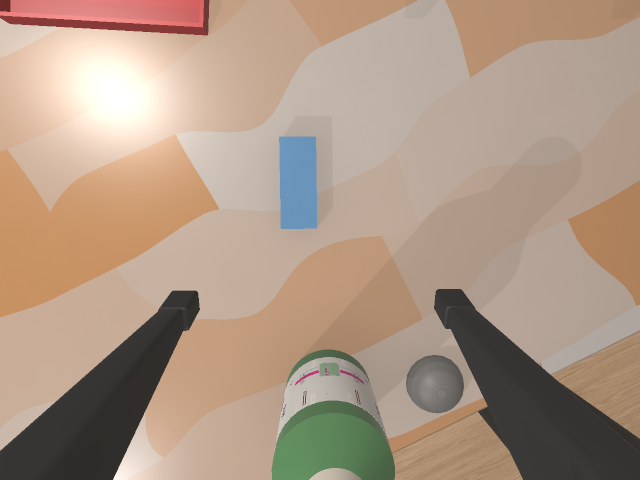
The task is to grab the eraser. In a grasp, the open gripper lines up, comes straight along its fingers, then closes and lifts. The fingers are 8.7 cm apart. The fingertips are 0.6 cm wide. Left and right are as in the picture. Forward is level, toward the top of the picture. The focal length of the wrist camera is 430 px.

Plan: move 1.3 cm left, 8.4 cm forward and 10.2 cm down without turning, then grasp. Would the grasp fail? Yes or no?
Yes

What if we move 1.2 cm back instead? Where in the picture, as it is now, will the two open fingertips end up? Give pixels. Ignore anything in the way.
[199, 332] and [433, 330]
